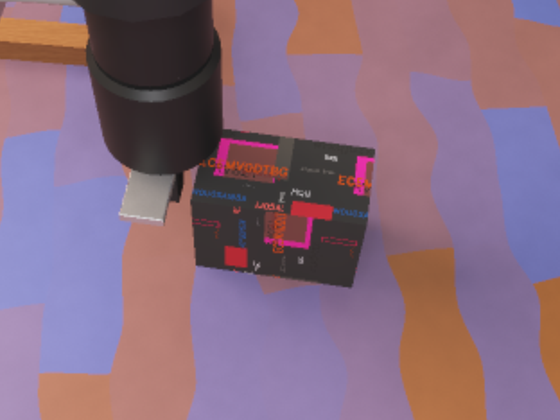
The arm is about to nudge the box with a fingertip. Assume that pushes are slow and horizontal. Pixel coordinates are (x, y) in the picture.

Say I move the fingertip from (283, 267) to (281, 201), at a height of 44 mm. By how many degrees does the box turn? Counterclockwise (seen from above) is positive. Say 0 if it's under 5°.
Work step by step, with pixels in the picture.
In the picture, it goes mostly up.
The center of mass is at (281, 209). Projected to the push's height, it's at (282, 201).
The push's line passes through the center of mass.
Pushing up, through the center of mass, slides it with almost no turn.
Answer: 0
